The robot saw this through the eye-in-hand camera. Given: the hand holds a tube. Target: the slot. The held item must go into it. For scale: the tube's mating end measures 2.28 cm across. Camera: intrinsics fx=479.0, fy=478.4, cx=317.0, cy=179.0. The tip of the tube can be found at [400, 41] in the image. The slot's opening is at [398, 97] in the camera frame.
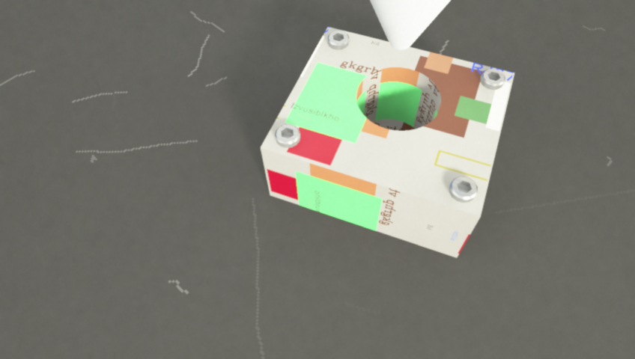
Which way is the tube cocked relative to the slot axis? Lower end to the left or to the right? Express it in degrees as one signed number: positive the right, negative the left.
0
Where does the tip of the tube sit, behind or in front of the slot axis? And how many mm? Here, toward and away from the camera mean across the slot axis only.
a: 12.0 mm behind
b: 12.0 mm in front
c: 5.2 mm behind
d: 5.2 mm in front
c
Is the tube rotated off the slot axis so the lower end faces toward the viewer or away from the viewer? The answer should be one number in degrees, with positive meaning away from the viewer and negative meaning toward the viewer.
3
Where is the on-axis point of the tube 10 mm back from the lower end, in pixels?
[405, 10]
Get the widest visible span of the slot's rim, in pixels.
85 px
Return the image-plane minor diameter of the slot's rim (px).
63 px
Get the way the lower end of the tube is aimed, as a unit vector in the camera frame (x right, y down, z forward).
[0.03, 0.49, 0.87]
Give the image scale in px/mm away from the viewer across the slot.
2.7
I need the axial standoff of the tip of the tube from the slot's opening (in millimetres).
15.3 mm
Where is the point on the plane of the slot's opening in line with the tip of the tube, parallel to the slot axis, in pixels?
[393, 83]
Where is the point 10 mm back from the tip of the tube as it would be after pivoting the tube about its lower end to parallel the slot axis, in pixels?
[405, 9]
